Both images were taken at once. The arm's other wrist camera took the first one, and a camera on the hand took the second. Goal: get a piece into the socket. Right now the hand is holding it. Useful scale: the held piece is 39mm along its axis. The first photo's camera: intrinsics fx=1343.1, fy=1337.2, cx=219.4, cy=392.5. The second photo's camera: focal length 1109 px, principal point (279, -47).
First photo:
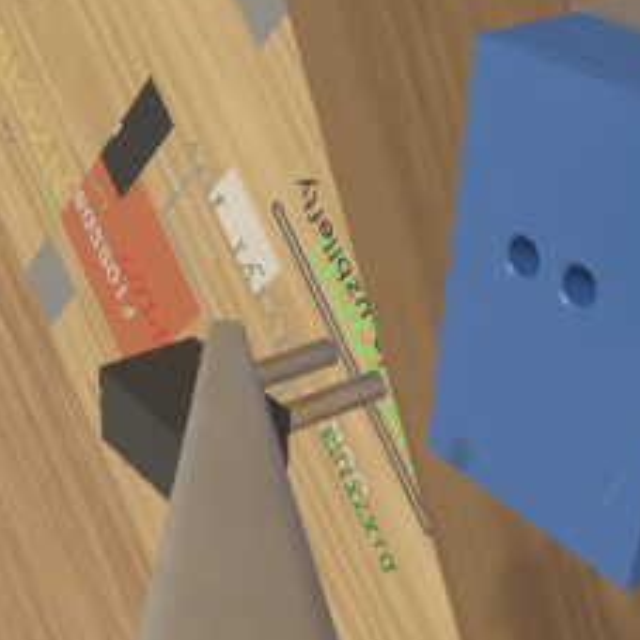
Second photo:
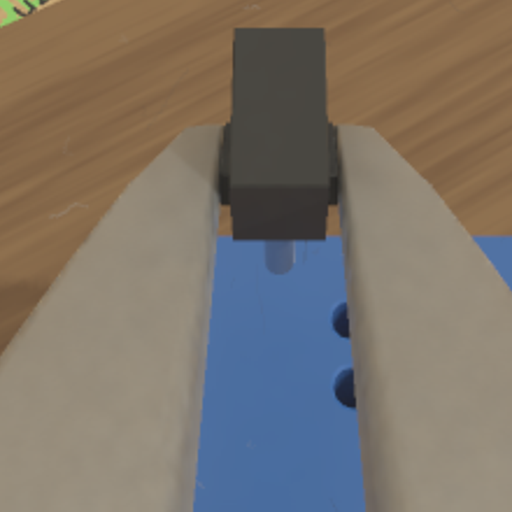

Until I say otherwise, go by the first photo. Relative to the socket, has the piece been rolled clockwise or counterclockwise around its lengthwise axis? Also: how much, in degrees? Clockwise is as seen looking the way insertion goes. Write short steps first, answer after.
Across its leading end, its midline runs from (351, 379) to (353, 355)
Matched to the socket, that would run from (351, 379) to (353, 355)
So it's rolled about 0°
Answer: 0°
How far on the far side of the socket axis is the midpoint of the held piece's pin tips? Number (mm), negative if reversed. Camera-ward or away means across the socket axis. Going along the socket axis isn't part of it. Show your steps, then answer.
The first photo: leading end at (352, 367), socket at (547, 272)
The second photo: leading end at (279, 225), socket at (352, 352)
Let g be the gap along the axis, d the offset away from the first photo's camera, and s the offset downward in the first photo
s ≈ 3.8 mm
In the first photo it looks 32.8 mm out along the axis: 0.73 g + 0.68 d - 0.01 s = 32.8
In the second photo it looks -14.6 mm across the axis (right is positive): -0.76 d - 0.66 s = -14.6
Solving: g = 30.2 mm, d = 15.9 mm
Answer: +15.9
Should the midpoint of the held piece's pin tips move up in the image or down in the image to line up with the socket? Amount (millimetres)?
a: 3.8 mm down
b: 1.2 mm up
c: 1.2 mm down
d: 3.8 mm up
d
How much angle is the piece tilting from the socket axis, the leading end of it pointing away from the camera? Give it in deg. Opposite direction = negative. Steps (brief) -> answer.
If it were straight, the piece would be seen about 56° from end-on
It's seen about 56° from end-on
Its rear end leans 56 - 56 = 0°
Answer: 0
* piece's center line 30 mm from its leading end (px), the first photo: (192, 425)
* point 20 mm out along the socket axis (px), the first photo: (452, 305)
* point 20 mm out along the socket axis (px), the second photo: (358, 310)
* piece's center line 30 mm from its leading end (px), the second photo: (279, 133)
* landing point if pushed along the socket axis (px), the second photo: (279, 296)
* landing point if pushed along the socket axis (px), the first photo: (492, 317)
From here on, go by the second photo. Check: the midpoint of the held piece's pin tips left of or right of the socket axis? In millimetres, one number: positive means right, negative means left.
-13.8
